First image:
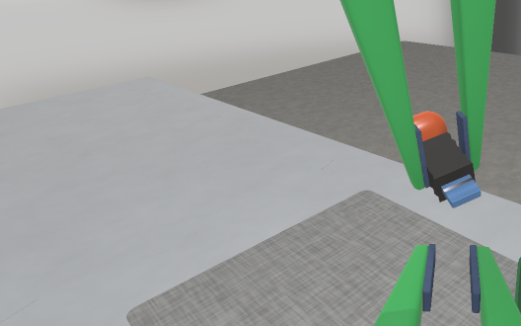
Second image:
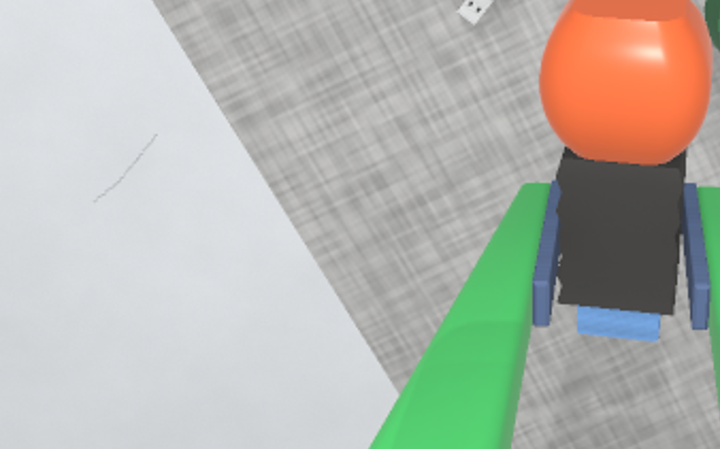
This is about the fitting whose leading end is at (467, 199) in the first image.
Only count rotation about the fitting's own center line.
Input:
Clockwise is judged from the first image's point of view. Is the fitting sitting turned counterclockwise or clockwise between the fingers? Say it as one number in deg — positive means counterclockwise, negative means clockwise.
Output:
6
